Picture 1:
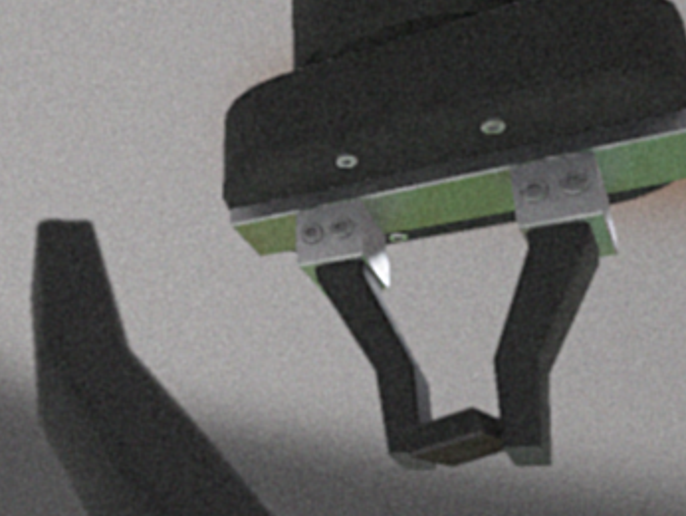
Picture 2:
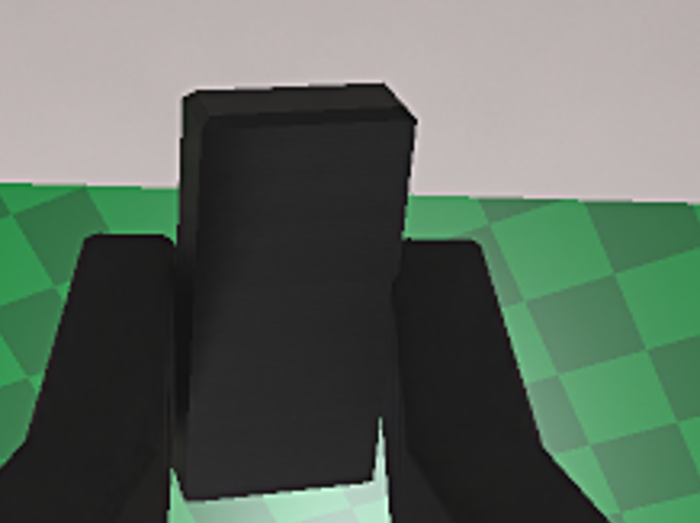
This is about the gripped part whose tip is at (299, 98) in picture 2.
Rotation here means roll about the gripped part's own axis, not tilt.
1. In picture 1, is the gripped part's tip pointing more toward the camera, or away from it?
toward
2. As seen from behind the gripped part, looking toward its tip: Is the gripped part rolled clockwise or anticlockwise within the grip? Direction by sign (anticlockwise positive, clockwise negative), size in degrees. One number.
-15.0
